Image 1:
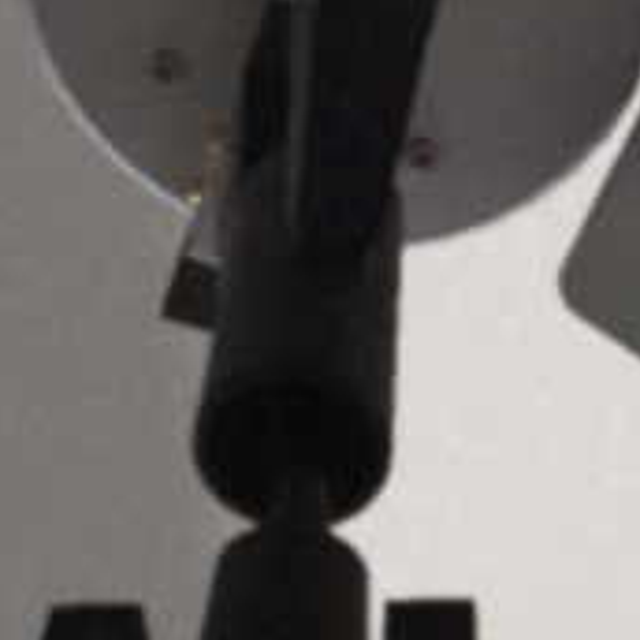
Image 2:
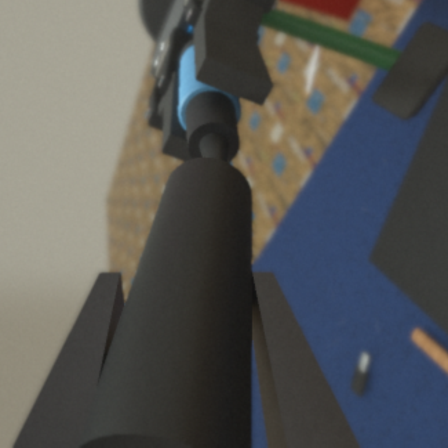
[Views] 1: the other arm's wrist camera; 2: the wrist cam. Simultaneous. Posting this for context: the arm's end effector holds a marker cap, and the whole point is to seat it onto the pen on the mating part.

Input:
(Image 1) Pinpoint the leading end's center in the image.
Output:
[292, 452]

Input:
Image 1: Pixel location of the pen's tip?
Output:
[302, 486]

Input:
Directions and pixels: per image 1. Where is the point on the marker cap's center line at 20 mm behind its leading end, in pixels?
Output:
[306, 341]

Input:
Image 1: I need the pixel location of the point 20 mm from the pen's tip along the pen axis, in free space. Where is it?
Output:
[318, 341]

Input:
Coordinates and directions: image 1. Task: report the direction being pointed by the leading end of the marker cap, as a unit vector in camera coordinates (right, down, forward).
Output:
[0.04, 0.57, -0.82]

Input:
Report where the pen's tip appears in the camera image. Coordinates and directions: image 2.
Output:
[217, 172]

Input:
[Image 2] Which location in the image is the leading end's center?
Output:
[208, 194]

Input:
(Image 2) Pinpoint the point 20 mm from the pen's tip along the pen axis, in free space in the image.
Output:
[225, 240]

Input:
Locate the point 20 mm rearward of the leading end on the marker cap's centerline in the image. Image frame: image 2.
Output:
[195, 270]

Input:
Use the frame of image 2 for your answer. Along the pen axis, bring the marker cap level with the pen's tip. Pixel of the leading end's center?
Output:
[206, 175]

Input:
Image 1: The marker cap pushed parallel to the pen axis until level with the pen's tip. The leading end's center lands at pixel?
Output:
[286, 502]

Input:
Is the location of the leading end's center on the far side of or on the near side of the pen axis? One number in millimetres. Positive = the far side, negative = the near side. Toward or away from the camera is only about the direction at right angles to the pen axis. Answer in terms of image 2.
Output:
0.5

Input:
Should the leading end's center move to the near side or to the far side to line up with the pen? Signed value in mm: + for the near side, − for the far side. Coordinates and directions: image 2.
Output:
0.5

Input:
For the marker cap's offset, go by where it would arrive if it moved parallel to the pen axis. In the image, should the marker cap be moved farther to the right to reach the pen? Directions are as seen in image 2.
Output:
Yes

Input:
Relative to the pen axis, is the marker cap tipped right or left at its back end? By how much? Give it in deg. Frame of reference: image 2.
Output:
8° left

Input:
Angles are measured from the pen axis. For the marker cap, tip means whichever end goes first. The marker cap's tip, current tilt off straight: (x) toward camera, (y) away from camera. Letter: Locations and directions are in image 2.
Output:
y

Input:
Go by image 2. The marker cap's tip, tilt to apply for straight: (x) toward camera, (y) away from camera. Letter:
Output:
x
